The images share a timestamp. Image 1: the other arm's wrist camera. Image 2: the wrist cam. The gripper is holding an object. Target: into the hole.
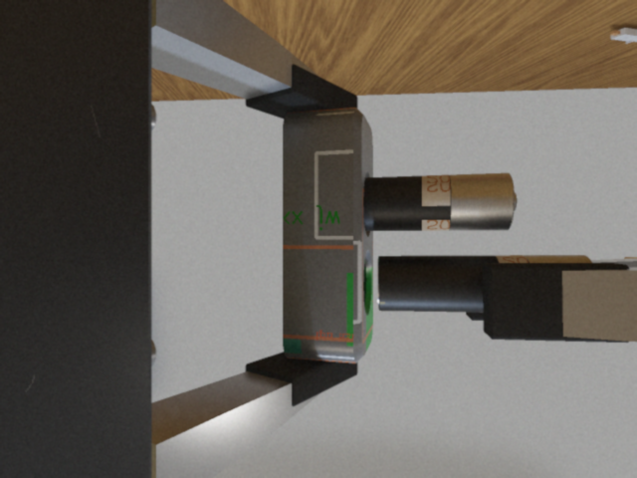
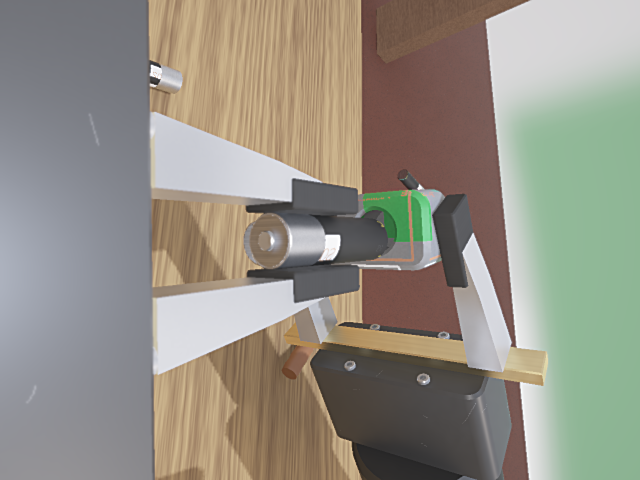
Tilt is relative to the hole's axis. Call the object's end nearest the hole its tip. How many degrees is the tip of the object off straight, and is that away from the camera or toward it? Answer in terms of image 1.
5°, toward the camera
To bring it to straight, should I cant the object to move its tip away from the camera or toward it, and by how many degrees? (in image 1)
Tip away from the camera, 5°
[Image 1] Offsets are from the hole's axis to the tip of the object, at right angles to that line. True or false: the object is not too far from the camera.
True
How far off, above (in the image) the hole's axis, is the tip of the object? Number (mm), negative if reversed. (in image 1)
-0.1
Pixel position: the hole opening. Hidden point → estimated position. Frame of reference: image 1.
(368, 282)
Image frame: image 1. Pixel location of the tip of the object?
(377, 283)
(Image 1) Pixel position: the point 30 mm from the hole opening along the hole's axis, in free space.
(487, 285)
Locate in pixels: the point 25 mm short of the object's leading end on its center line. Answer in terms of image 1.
(478, 283)
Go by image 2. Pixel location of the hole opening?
(373, 231)
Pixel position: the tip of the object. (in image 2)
(369, 239)
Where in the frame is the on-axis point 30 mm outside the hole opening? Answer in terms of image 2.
(324, 240)
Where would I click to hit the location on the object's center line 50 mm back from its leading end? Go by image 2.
(268, 240)
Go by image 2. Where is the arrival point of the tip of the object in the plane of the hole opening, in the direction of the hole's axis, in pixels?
(373, 238)
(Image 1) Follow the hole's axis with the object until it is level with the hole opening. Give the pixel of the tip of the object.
(366, 282)
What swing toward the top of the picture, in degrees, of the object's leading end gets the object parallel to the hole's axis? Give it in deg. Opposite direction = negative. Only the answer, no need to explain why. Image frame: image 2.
5
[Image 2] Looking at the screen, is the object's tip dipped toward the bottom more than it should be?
Yes
